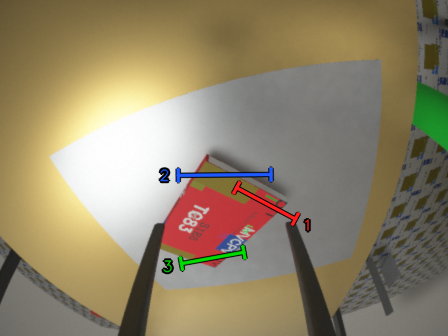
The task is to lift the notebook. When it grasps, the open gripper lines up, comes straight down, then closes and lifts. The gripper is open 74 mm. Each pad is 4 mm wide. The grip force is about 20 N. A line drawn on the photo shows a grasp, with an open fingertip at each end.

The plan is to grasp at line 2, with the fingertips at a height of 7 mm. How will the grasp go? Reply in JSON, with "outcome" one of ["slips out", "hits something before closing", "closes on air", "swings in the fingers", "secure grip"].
{"outcome": "slips out"}
